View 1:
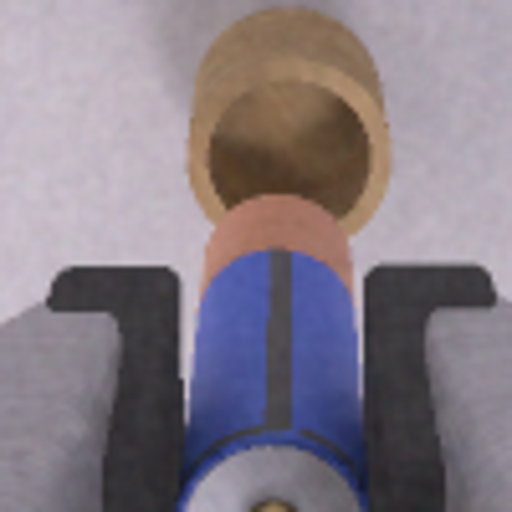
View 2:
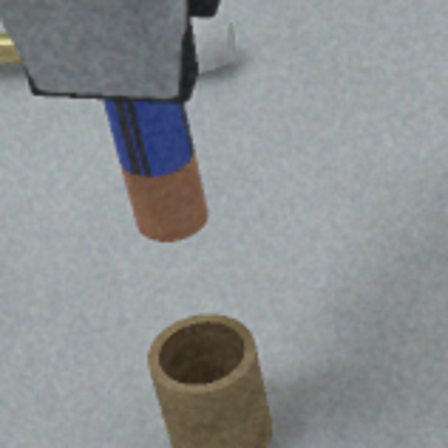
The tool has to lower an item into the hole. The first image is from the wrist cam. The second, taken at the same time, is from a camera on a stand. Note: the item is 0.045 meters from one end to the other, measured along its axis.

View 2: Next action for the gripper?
It's lined up and straight, so push it straight in.
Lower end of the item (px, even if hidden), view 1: [277, 263]
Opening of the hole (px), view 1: [289, 159]
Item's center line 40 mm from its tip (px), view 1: [273, 498]
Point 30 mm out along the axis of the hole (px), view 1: [293, 278]
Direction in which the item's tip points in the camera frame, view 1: [-0.03, -0.23, 0.97]
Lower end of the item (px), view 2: [172, 219]
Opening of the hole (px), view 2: [201, 352]
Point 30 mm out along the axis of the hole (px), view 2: [166, 211]
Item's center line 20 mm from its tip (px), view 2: [146, 109]
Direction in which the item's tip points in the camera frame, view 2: [0.05, 0.66, 0.75]
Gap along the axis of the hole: 27 mm
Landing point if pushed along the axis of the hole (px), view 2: [204, 347]
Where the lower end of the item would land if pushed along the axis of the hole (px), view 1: [276, 155]
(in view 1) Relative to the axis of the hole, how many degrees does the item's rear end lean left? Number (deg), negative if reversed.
+1
